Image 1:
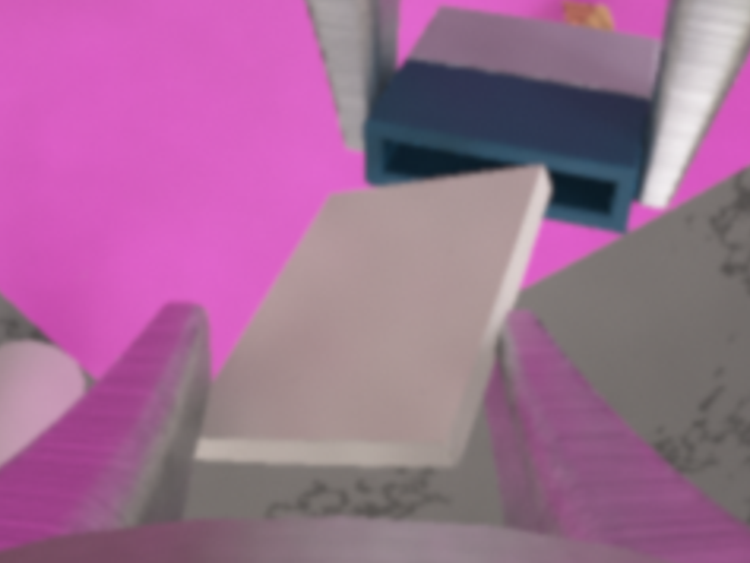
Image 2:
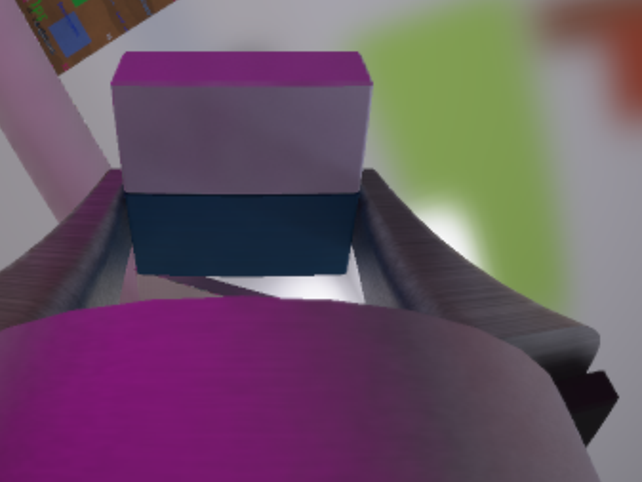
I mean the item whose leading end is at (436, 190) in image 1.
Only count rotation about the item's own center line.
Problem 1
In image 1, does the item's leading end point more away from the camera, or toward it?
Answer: Away

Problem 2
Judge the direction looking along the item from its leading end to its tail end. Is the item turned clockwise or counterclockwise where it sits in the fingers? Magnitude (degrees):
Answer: 23 deg clockwise

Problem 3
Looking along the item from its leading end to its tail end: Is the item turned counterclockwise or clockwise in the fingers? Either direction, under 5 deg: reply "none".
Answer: Clockwise

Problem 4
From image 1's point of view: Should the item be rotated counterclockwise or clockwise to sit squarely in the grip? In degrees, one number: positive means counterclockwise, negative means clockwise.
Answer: -23
